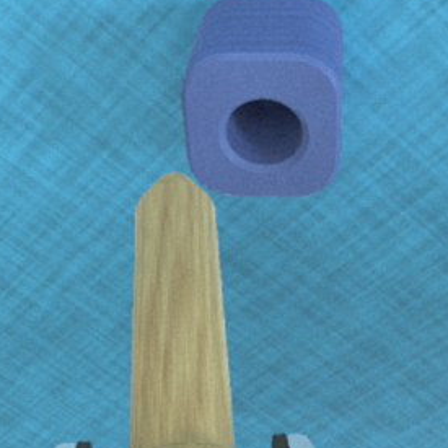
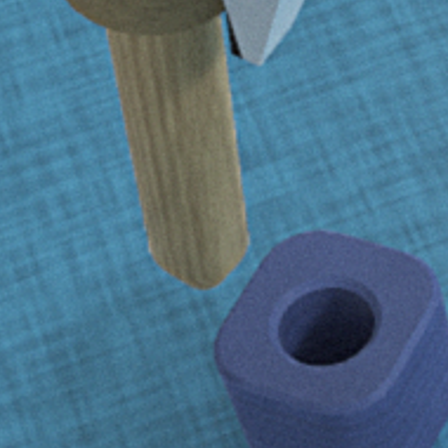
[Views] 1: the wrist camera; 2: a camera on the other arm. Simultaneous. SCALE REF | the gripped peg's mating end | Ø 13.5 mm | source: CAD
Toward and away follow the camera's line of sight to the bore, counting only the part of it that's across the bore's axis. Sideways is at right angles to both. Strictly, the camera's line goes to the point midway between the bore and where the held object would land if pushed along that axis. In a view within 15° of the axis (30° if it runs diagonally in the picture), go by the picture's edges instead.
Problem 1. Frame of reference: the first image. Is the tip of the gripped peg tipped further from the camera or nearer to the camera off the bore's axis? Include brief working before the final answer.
If it were straight, the gripped peg would be seen about 37° from end-on
It's seen about 36° from end-on
Its rear end leans 37 - 36 = 1° nearer to the camera, so its tip points further from the camera
Answer: Further
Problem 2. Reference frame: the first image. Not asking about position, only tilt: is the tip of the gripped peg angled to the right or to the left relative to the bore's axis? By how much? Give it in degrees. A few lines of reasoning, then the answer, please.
Tip at (174, 186)
50 mm back along its center line: (181, 403)
If it were straight, that would be at (119, 402)
The difference has a component of 61.1 px to the right
At about 7.43 px/mm, that's 61.1 / 7.43 = 8.2 mm
Its rear end leans asin(8.2 / 50) = 9° that way, so its tip points to the left
Answer: Left, 9°
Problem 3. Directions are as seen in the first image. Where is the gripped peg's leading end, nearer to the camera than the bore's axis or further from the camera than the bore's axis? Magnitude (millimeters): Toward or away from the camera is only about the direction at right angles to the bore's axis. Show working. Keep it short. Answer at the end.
The first image: tip at (174, 186), bore at (263, 136)
The second image: tip at (204, 271), bore at (324, 321)
Let g be the gap along the axis, d the offset away from the first image's camera, and s the offset to the right in the first image
s ≈ -13.6 mm
In the first image it looks 10.8 mm out along the axis: 0.54 g + 0.84 d + 0.06 s = 10.8
In the second image it looks 11.7 mm out along the axis: 0.61 g - 0.46 d - 0.64 s = 11.7
Solving: g = 10.3 mm, d = 7.2 mm
Answer: Further, 7.2 mm
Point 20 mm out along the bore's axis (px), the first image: (253, 203)
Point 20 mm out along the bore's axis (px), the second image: (297, 235)
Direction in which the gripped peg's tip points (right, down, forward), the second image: [-0.11, 0.50, 0.86]
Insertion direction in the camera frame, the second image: [0.05, 0.56, 0.82]
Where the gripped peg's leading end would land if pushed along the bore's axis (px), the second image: (220, 314)
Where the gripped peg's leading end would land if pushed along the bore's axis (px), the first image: (183, 153)
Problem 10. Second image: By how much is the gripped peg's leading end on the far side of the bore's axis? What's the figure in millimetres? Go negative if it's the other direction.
+7.4
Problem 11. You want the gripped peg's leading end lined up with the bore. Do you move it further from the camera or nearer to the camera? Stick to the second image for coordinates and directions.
Nearer
